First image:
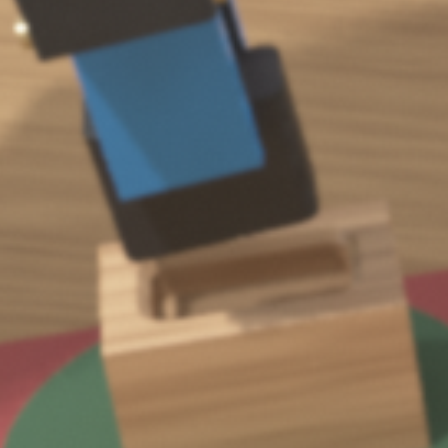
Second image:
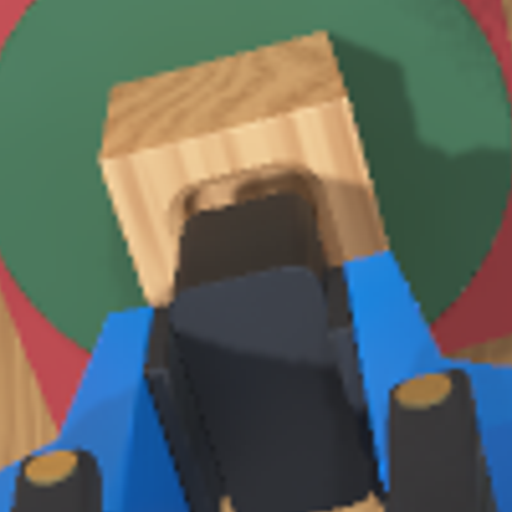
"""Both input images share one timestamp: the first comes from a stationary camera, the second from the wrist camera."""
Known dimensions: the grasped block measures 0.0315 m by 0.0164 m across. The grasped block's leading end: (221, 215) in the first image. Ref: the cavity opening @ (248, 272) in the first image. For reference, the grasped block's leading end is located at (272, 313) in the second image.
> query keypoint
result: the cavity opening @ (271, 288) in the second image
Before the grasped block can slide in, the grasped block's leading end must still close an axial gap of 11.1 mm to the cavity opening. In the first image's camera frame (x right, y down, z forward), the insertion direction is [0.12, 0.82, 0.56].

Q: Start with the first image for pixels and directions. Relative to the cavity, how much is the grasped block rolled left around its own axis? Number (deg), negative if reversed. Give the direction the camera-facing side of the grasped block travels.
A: 1

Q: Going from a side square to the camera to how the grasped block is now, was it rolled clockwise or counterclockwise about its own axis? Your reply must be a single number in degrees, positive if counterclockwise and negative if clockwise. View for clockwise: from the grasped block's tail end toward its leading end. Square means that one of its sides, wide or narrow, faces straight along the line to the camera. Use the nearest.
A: -7

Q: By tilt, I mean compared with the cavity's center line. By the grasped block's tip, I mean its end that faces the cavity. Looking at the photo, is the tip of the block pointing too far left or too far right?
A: It's pointing too far right.

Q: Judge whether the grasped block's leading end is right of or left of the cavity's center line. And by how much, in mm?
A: left, 2.5 mm

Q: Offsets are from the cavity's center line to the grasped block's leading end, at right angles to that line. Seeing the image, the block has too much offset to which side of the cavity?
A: The left
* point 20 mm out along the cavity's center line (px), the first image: (227, 164)
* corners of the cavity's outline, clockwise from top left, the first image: (146, 261), (344, 228), (353, 284), (149, 318)
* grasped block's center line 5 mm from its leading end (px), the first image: (212, 189)
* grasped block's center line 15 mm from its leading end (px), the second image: (273, 368)
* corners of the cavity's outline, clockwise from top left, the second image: (173, 200), (304, 167), (362, 367), (240, 398)
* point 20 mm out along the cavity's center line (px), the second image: (281, 367)
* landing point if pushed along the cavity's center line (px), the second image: (267, 272)
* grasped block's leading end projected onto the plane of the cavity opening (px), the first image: (232, 275)
